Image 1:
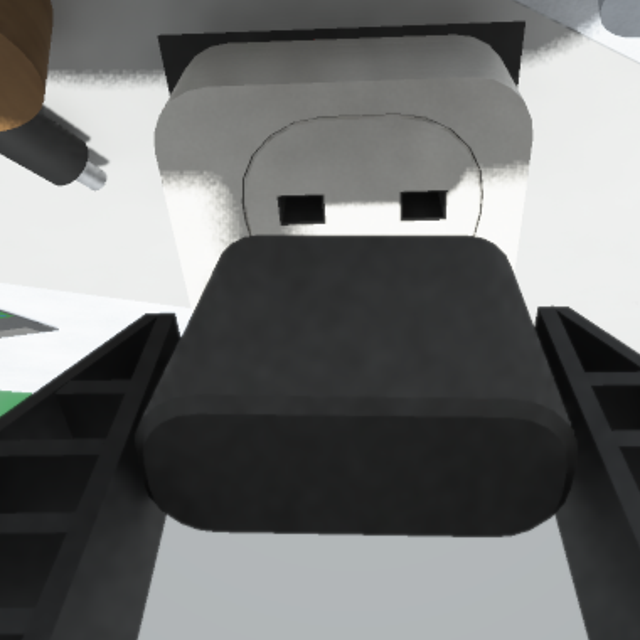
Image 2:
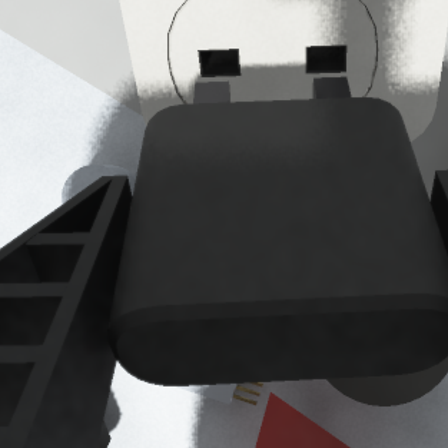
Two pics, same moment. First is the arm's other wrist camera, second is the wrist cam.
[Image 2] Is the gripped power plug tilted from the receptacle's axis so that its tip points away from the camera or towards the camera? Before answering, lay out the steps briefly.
Tip at (271, 86)
50 mm back along its center line: (286, 315)
If it were straight, that would be at (269, 279)
The difference has a component of 38.9 px away from the camera
At about 5.57 px/mm, that's 38.9 / 5.57 = 7.0 mm
Its rear end leans asin(7.0 / 50) = 8° that way, so its tip points towards the camera
Answer: Towards

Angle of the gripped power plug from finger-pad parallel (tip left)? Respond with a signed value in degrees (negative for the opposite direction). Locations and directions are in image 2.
2

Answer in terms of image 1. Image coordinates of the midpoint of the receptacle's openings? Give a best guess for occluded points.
(362, 208)

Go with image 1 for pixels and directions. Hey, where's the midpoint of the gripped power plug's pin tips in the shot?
(365, 245)

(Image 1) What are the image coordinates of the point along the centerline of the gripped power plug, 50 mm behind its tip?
(354, 444)

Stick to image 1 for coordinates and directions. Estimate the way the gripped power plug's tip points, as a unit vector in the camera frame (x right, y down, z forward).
[0.04, -0.51, 0.86]

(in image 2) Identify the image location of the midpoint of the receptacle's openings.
(272, 61)

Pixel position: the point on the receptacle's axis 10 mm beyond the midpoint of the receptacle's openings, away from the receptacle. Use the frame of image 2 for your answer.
(272, 83)

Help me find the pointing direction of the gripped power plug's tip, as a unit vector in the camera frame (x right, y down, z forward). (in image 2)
[-0.05, -0.70, 0.71]

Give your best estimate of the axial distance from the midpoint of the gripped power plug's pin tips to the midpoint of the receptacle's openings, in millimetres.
12.0 mm

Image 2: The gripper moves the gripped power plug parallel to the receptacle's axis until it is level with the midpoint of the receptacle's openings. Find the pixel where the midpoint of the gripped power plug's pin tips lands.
(271, 60)

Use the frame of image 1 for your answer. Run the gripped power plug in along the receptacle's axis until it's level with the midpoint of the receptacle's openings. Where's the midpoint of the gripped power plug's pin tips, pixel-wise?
(363, 209)
